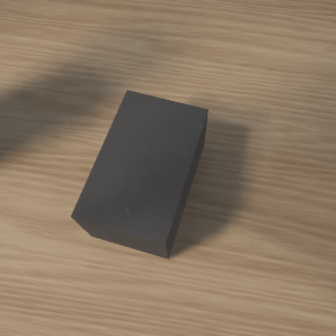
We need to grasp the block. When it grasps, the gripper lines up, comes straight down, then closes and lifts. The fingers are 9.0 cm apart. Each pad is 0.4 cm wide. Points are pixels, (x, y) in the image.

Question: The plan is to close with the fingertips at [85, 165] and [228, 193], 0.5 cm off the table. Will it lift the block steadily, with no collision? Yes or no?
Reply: Yes
